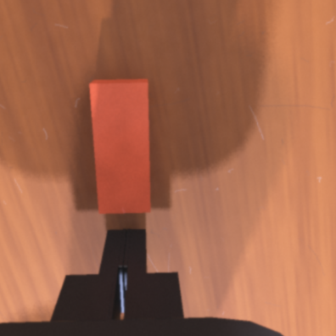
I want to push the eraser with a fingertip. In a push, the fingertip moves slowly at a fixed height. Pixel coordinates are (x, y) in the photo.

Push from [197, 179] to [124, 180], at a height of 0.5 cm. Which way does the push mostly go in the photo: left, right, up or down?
left

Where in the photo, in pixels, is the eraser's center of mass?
[122, 147]

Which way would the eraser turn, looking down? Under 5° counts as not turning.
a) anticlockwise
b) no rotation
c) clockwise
c
